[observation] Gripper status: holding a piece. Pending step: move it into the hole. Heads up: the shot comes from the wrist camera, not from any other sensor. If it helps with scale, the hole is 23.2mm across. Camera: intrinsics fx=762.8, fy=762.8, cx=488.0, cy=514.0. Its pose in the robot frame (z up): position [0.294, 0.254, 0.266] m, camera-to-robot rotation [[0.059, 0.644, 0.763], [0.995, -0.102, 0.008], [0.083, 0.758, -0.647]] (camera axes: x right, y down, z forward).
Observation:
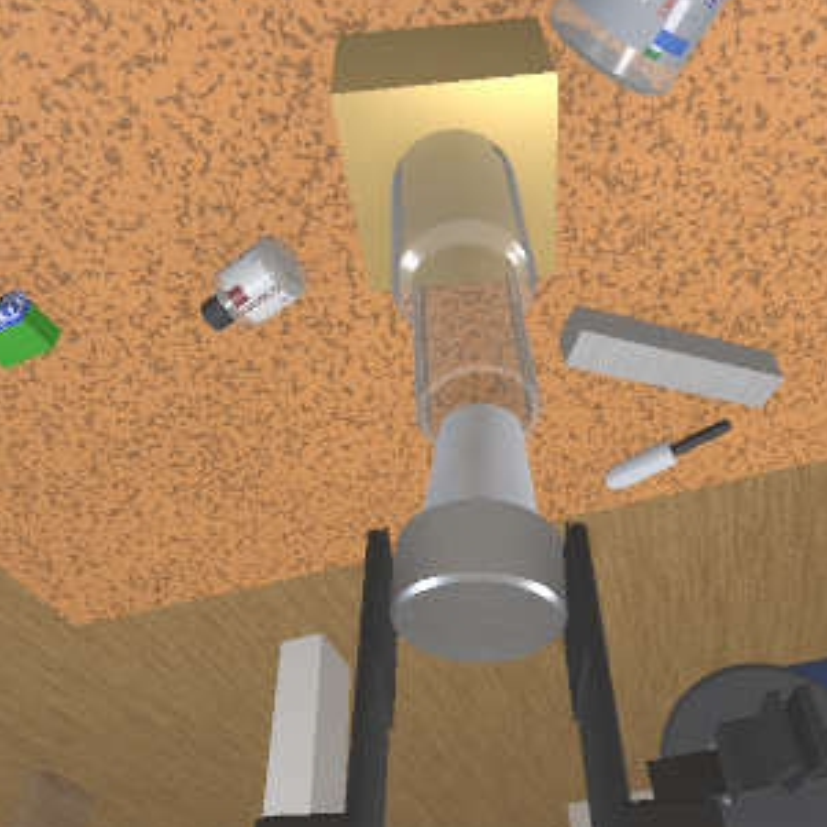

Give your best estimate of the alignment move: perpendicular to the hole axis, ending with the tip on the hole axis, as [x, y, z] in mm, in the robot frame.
[0.4, 0.0, 0.0]

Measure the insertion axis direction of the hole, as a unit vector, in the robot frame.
[0.00, 0.00, -1.00]

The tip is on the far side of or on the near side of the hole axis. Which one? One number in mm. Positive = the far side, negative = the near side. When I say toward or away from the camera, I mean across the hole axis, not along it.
-0.4

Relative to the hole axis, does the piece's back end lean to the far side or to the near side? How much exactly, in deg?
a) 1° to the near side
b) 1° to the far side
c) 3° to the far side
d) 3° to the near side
c

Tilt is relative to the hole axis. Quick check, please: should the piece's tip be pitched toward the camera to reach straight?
No

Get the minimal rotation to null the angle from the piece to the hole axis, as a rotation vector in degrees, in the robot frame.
[-5, -3, 0]

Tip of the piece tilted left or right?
Right

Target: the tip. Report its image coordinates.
[481, 433]

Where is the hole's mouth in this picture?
[479, 414]

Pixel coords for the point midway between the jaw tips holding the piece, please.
[478, 562]

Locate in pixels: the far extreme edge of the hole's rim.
[483, 452]

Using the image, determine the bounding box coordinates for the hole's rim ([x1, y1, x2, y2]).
[425, 371, 532, 452]

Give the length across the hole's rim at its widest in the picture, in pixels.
107

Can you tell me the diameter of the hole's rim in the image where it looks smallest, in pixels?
80

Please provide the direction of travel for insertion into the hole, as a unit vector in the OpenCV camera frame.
[-0.08, -0.76, 0.65]

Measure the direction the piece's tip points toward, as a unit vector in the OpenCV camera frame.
[0.01, -0.80, 0.60]

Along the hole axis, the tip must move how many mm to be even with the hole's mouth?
6.3 mm

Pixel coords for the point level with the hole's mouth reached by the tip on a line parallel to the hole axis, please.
[479, 413]
